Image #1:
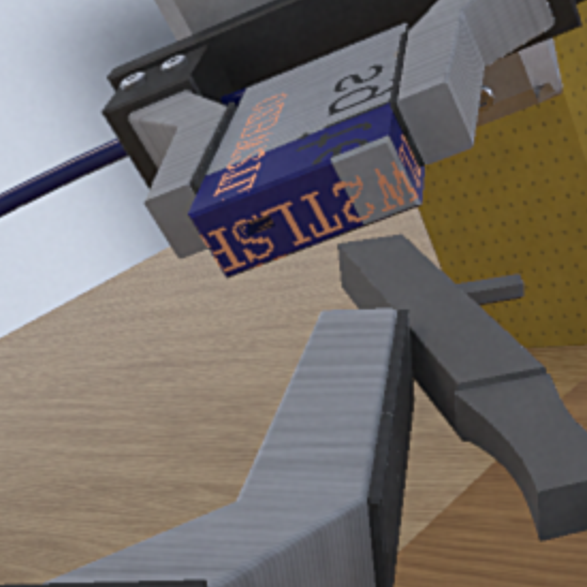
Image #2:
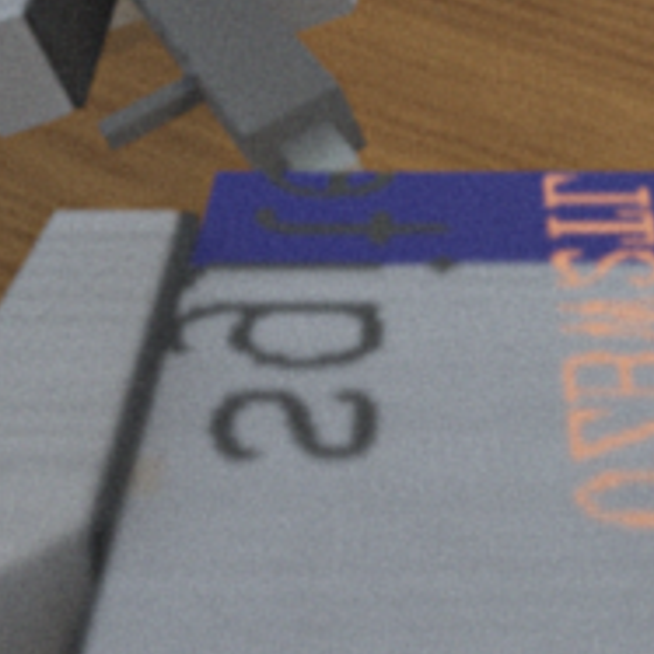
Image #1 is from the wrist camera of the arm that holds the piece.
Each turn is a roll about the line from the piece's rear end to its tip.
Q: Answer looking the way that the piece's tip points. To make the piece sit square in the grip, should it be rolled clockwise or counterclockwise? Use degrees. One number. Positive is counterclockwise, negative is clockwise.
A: -1
